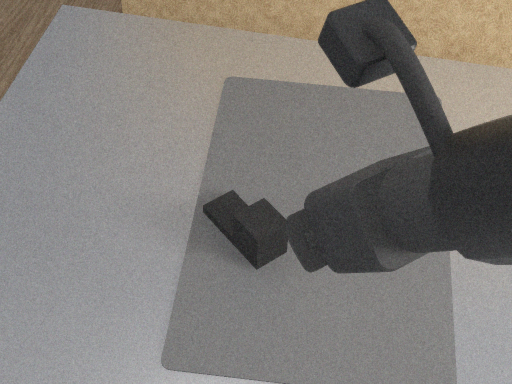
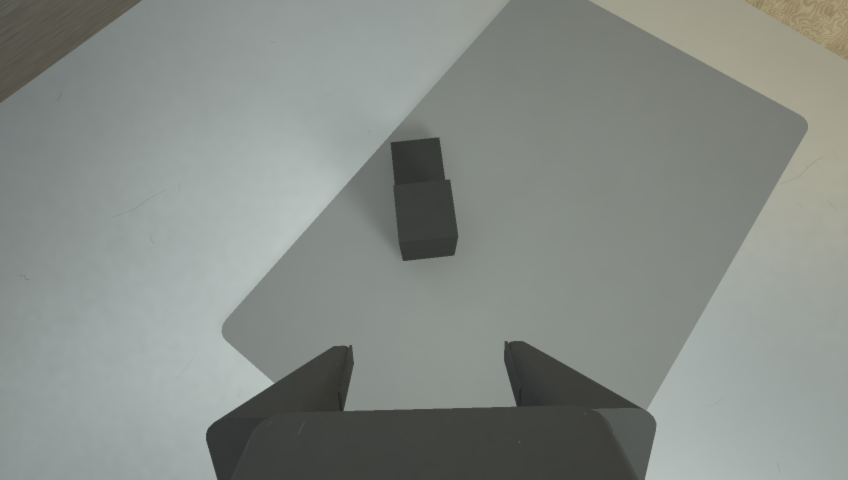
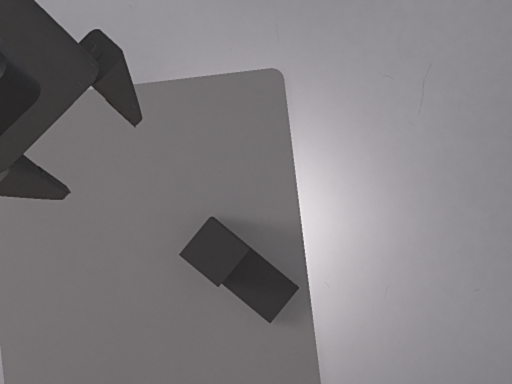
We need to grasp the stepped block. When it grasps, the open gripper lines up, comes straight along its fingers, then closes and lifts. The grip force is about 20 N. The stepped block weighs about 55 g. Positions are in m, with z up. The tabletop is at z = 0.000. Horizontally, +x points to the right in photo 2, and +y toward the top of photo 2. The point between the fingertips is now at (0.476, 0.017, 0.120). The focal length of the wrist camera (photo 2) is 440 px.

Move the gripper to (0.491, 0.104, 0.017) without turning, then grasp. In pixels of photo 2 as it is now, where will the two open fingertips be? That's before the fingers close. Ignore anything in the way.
(412, 219) and (494, 217)

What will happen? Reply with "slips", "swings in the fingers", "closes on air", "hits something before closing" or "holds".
hits something before closing

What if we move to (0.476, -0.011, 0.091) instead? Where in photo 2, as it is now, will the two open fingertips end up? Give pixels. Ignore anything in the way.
(362, 434) and (495, 431)

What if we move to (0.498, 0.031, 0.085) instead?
(420, 325) and (541, 322)

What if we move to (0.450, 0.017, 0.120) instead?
(278, 354) and (429, 350)

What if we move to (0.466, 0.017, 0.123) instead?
(323, 353) and (477, 349)
